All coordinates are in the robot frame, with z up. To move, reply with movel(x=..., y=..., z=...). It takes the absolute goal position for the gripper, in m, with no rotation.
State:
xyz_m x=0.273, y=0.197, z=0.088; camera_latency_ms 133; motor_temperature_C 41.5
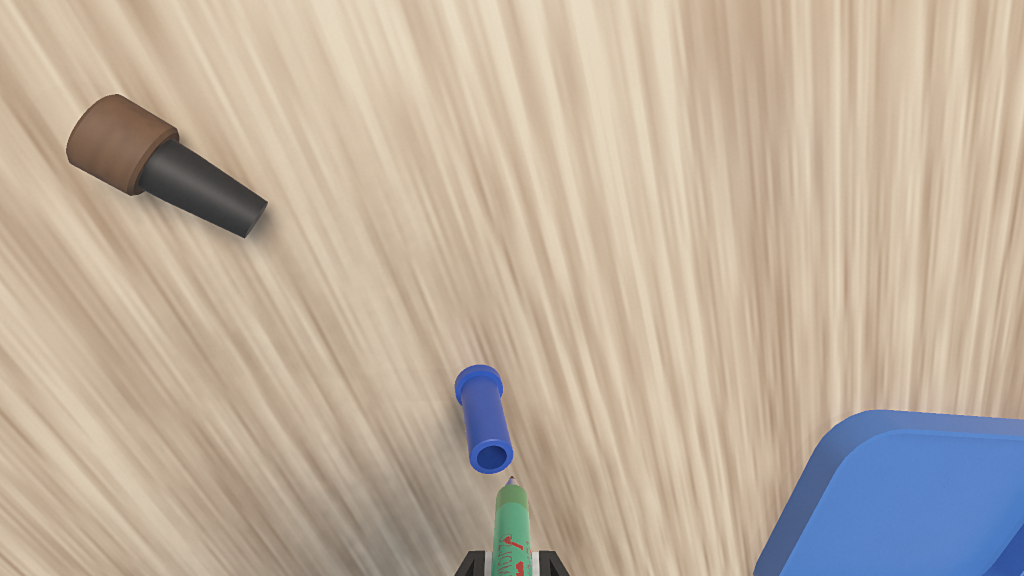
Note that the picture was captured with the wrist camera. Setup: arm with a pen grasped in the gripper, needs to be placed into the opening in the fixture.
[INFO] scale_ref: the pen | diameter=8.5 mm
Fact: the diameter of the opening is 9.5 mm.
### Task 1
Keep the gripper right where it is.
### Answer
movel(x=0.273, y=0.197, z=0.088)
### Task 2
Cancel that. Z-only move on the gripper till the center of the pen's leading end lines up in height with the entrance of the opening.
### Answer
movel(x=0.273, y=0.197, z=0.076)
